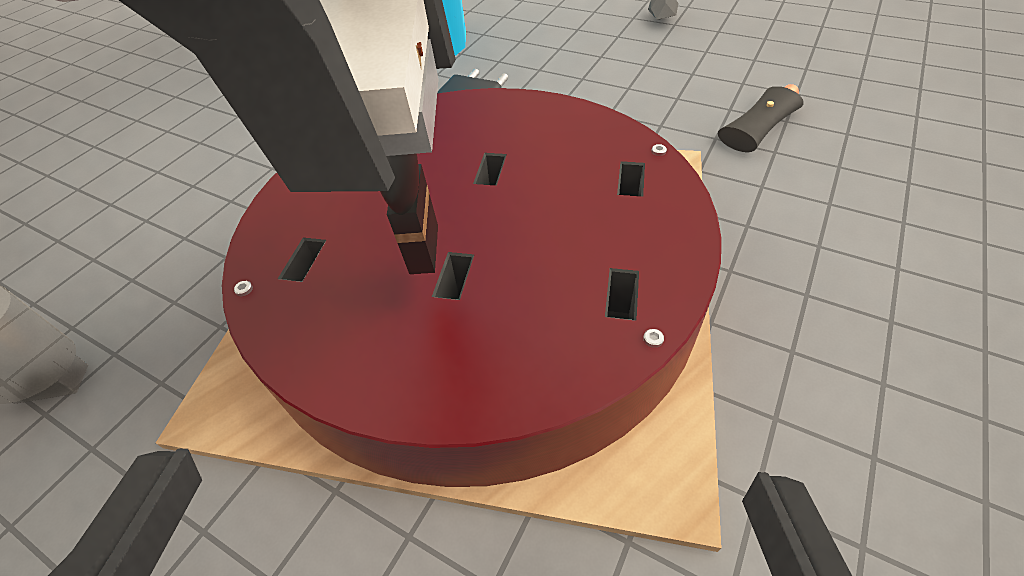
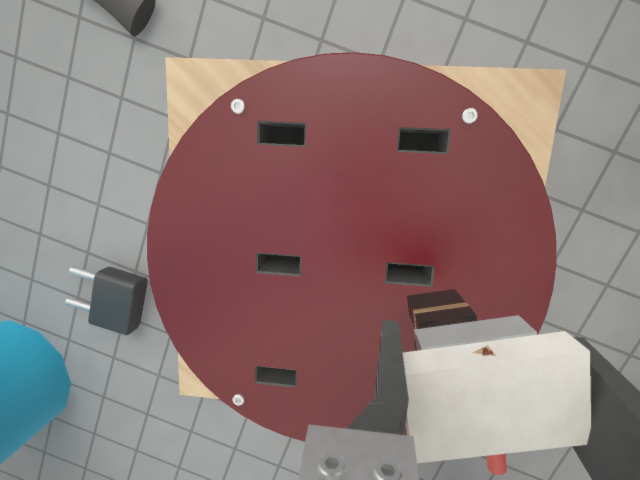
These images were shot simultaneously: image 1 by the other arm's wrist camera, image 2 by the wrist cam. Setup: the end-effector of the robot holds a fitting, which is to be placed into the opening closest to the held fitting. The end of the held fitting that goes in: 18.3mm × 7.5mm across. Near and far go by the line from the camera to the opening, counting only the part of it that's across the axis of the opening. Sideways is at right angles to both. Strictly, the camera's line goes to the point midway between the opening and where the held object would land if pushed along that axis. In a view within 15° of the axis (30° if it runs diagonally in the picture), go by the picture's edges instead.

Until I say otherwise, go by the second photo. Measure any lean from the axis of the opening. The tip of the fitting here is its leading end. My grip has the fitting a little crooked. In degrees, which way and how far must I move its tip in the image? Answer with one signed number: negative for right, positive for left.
-3.2°

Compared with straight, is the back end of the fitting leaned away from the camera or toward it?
Away from the camera

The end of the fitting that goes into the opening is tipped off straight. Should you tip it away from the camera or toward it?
away

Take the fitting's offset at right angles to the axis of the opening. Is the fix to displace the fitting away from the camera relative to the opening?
No

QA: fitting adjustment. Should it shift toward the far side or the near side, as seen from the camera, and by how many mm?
Near side, 7.0 mm

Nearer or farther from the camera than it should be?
farther

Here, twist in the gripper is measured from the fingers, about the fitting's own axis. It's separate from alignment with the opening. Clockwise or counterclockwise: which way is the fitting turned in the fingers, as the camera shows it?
counterclockwise

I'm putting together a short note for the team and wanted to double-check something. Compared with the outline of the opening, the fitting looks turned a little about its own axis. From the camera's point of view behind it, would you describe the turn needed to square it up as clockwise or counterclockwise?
Clockwise

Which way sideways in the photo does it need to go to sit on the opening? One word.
left
